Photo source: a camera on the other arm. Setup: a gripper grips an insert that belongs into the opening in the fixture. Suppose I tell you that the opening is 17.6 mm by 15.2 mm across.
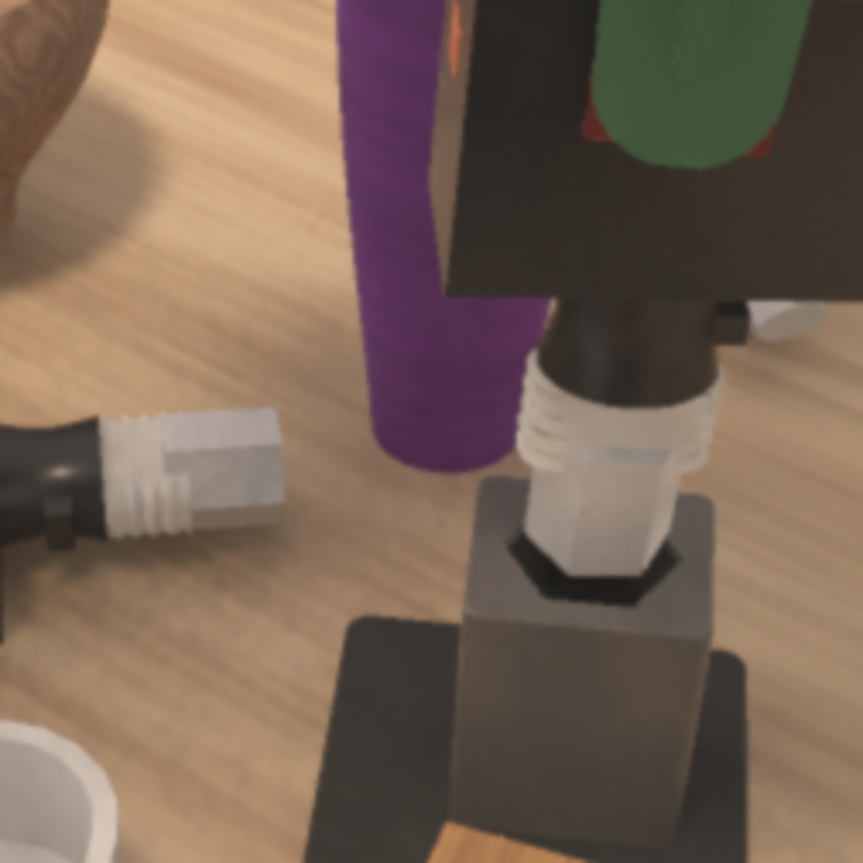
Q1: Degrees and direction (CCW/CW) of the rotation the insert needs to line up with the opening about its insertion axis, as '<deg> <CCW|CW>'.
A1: 10 CW

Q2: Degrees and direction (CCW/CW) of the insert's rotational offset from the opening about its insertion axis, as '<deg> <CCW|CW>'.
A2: 10 CCW

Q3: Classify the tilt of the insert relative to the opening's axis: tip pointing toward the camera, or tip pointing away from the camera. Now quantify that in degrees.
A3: Away, 1 deg

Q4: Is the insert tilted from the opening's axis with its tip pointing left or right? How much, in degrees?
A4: Left, 2 deg

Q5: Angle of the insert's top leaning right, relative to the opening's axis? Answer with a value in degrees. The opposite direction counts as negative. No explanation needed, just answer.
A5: 2

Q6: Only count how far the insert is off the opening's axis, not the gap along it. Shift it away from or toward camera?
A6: Toward

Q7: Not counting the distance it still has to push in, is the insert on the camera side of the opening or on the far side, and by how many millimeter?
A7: On the far side, 2.0 mm.
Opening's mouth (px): (592, 551)
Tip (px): (596, 534)
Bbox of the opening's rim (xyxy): [512, 501, 672, 603]
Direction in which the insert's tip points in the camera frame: [-0.04, 0.71, 0.71]
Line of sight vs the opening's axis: 49 deg
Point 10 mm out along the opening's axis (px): (602, 476)

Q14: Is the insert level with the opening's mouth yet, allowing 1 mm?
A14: Yes
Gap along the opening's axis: 0.6 mm
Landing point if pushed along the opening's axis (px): (595, 539)
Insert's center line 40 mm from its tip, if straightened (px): (638, 202)
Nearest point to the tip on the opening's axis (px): (593, 546)
